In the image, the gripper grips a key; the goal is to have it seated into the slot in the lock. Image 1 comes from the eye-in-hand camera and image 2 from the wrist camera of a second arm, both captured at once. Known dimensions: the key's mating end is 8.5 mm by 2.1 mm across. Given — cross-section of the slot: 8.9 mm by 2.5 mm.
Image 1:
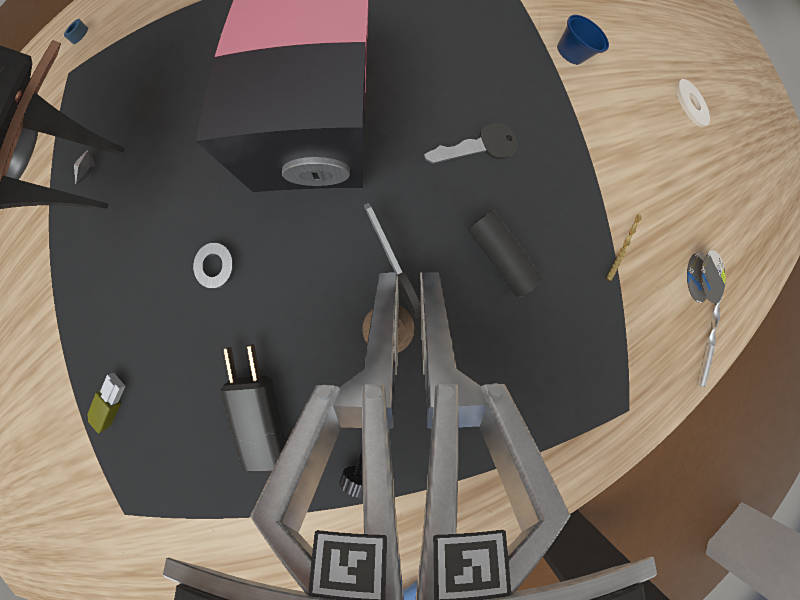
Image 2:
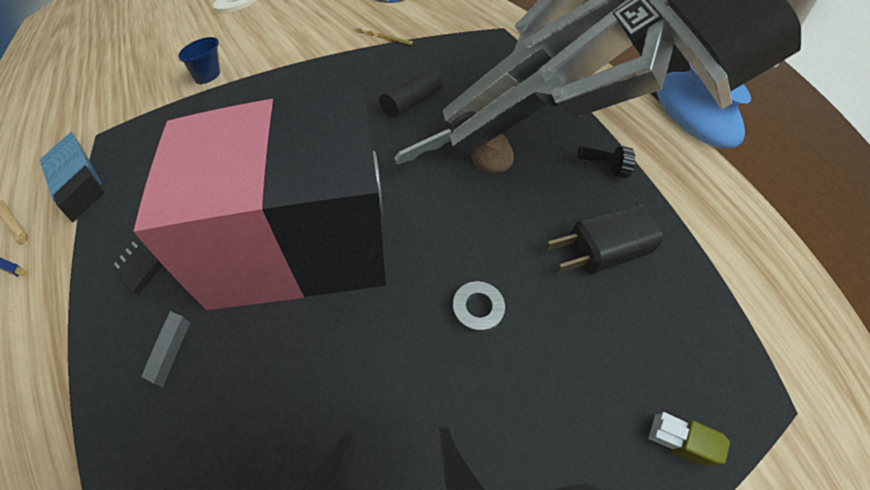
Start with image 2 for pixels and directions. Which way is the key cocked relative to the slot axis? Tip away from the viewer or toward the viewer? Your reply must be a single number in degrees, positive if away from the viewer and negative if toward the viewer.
-16
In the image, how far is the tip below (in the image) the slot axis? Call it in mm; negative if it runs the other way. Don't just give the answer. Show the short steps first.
Tip at (395, 161), slot at (378, 182)
Gap along the axis ≈ 10.6 mm
Pushed straight in, it lands at (374, 164)
Its miss has a component of 19.2 px toward the top of the picture
Scale that way ≈ 2.12 px/mm
Offset = 19.2 / 2.12 = 9.1 mm
Answer: -9.1
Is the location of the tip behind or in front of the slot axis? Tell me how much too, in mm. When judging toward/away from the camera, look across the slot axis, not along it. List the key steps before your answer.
Image 2: tip at (395, 161), slot at (378, 182)
Image 1: tip at (366, 204), slot at (315, 175)
Let g be the gap along the axis, d the offset away from image 2's camera, and s the offset downward in image 2
s ≈ -9.1 mm
In image 2 it looks 9.5 mm out along the axis: 1.0 g - 0.05 d = 9.5
In image 1 it looks 22.8 mm across the axis (right is positive): 0.78 d - 0.63 s = 22.8
Solving: g = 10.6 mm, d = 21.9 mm
Answer: behind, 21.9 mm
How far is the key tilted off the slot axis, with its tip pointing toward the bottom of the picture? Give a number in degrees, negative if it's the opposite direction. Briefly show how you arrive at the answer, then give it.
Tip at (395, 161)
30 mm back along its center line: (443, 138)
If it were straight, that would be at (453, 155)
The difference has a component of 18.4 px toward the top of the picture
At about 1.91 px/mm, that's 18.4 / 1.91 = 9.6 mm
Its rear end leans asin(9.6 / 30) = 19° that way, so its tip points toward the bottom of the picture
Answer: 19
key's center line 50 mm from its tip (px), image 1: (414, 306)
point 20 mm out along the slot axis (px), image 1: (314, 221)
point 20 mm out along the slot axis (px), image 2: (422, 177)
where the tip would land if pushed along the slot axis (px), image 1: (366, 182)
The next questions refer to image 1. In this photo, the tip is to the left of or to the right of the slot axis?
right
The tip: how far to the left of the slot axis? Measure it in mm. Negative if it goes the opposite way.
-22.2
